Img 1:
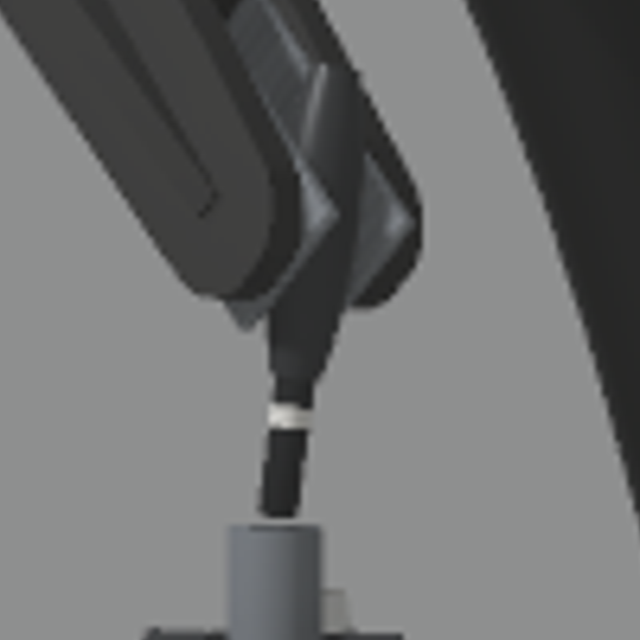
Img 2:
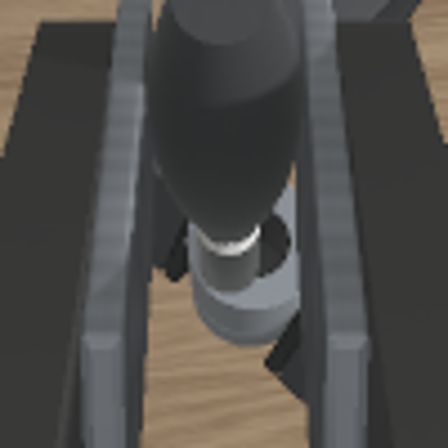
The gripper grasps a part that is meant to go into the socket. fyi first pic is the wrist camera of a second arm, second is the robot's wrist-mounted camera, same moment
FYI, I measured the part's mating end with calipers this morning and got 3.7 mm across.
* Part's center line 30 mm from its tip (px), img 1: (321, 181)
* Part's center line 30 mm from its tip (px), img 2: (223, 83)
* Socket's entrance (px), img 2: (254, 241)
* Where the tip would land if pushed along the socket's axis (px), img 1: (277, 525)
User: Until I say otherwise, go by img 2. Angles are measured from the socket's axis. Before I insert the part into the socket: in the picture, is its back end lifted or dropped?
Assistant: Lifted
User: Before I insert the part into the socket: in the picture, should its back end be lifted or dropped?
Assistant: Dropped
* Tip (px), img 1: (277, 516)
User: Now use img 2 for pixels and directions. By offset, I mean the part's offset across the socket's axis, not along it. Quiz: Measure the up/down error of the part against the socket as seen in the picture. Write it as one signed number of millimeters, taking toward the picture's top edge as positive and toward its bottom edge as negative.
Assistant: -1.6 mm
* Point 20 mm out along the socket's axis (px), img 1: (280, 299)
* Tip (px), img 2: (229, 265)
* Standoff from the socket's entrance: 0.8 mm
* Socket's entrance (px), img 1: (276, 526)
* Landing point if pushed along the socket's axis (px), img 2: (229, 267)
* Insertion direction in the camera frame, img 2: [0.00, 0.29, 0.96]
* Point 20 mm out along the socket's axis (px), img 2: (259, 183)
